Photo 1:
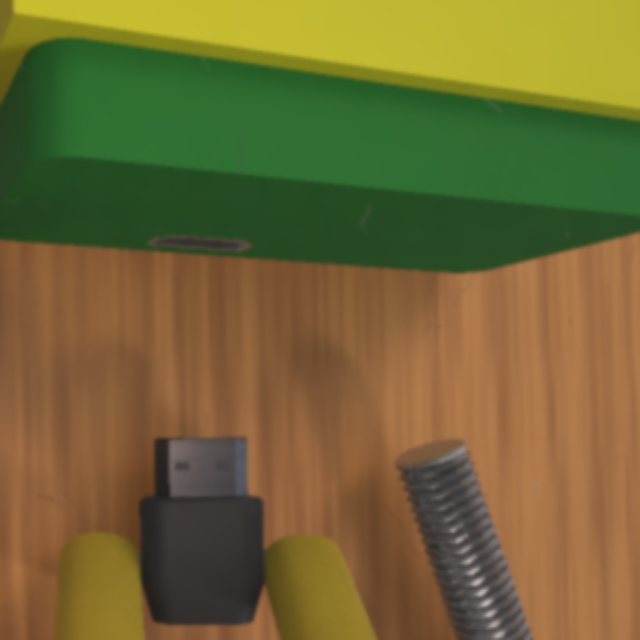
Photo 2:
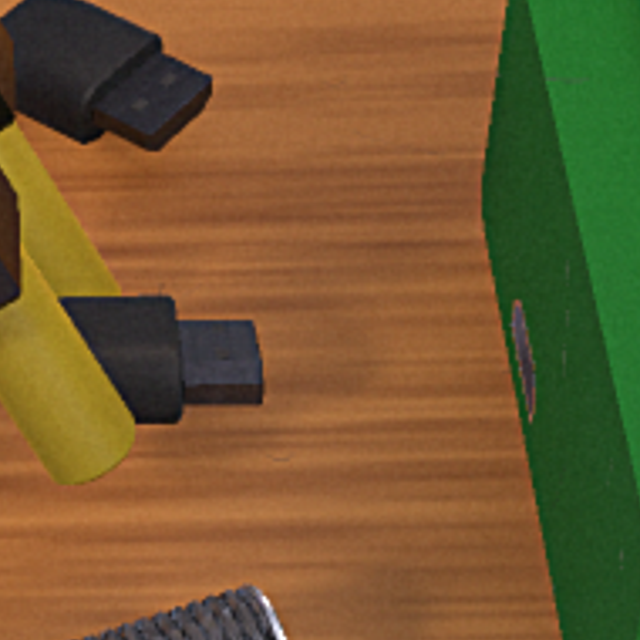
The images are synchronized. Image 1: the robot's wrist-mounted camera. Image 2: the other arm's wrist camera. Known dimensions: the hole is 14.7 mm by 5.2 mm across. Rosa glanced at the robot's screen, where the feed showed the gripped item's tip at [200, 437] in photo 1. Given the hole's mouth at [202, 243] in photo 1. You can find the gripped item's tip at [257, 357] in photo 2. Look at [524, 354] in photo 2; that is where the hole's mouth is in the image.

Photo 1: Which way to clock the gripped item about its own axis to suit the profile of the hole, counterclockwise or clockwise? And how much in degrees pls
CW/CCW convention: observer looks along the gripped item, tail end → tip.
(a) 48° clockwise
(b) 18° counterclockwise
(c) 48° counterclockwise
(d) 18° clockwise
d

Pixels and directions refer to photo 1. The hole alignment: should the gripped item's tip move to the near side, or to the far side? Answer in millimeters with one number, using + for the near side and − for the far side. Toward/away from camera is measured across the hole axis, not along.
0
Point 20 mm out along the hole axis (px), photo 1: [202, 374]
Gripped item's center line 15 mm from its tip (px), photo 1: [201, 536]
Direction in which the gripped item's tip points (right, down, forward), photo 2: [1.00, -0.02, -0.06]
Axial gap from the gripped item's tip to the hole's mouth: 30 mm
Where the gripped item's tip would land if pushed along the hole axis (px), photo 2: [524, 355]
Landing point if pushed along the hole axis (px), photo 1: [201, 243]

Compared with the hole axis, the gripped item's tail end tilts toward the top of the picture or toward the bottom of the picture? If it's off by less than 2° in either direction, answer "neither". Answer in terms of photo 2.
neither

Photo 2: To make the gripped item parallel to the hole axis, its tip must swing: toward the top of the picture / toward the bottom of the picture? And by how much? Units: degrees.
0°
